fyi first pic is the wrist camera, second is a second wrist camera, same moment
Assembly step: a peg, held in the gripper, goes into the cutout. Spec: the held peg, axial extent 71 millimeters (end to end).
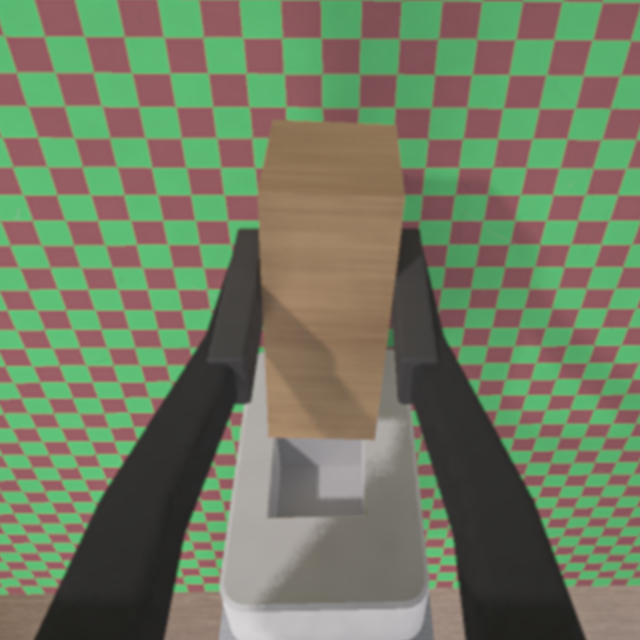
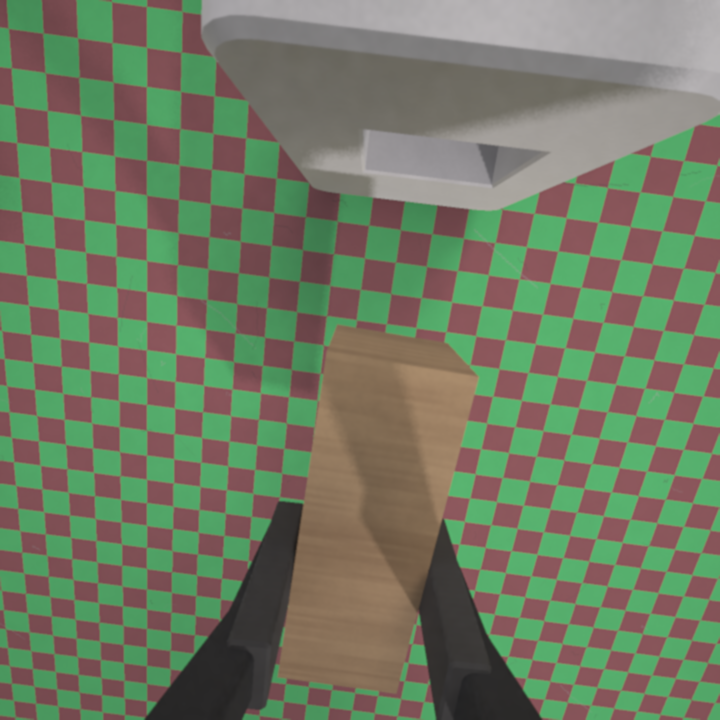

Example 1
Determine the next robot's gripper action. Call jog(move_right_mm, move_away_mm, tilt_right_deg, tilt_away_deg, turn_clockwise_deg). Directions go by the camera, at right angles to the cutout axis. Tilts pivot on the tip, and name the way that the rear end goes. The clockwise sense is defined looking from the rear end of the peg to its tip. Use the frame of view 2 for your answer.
jog(2.6, -1.3, 3, -1, -1)
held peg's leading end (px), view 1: (323,394)
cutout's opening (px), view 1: (317,469)
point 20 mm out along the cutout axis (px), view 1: (315,428)
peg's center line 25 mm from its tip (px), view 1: (326,325)
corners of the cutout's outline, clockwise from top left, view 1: (275,429), (362,428), (365,514), (268,516)
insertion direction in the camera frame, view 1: [0.00, 0.80, 0.59]
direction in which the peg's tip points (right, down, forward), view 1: [-0.05, 0.82, 0.58]
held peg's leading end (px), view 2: (397,346)
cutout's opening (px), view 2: (438,164)
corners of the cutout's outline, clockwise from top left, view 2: (362,130), (546,152), (491,187), (364,172)
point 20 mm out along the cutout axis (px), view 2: (420,282)
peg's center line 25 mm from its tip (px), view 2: (374,460)
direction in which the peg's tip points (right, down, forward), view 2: [0.17, -0.95, -0.26]
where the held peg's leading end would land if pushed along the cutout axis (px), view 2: (423,164)
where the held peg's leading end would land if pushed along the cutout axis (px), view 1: (326,464)
